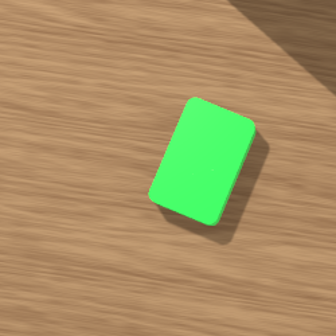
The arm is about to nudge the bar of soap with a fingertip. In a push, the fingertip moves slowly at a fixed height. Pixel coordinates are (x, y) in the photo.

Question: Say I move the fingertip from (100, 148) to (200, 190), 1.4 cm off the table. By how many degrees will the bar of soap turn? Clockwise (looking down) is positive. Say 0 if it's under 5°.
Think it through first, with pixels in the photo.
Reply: In the photo, it goes mostly right.
The center of mass is at (203, 162).
The push's line passes below the center of mass.
Pushing right, below the center of mass, turns it counterclockwise.
Answer: -36
